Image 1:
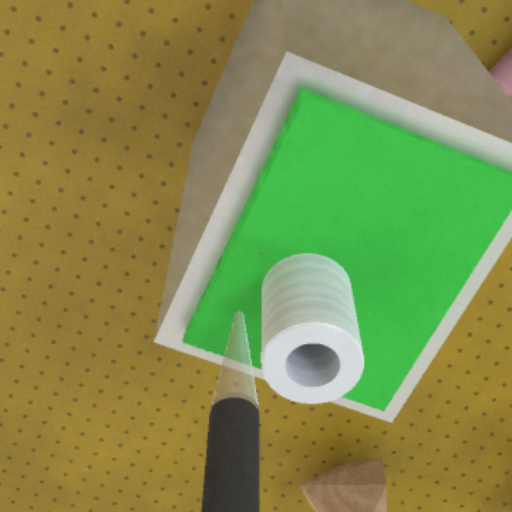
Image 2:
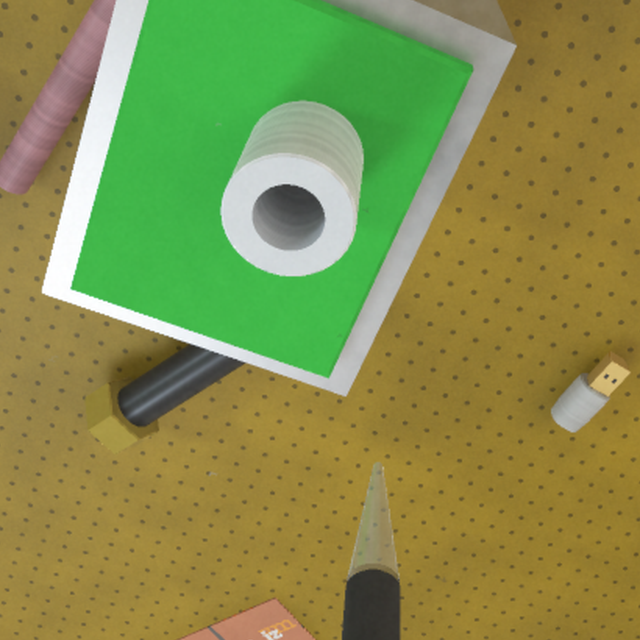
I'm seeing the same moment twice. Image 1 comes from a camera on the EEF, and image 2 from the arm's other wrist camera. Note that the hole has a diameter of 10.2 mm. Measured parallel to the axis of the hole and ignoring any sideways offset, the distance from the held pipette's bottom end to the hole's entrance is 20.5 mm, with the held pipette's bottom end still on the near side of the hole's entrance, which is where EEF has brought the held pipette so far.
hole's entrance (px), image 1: (312, 365)
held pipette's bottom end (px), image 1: (239, 314)
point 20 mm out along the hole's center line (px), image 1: (319, 449)
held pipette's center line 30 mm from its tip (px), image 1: (231, 478)
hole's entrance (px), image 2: (288, 218)
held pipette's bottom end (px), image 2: (378, 465)
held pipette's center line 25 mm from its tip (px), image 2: (371, 621)
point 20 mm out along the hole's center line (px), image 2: (268, 289)
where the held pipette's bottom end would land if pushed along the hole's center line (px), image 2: (381, 375)
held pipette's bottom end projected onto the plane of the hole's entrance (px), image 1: (242, 240)
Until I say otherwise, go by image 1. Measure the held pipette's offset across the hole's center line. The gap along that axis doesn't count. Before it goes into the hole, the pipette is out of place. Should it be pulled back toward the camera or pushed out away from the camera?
Pushed out
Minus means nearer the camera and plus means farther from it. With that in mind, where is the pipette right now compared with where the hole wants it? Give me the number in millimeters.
-27.1 mm
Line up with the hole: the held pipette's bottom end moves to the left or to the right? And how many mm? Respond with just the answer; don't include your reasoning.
right, 11.7 mm
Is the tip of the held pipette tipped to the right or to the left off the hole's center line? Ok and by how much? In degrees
0°
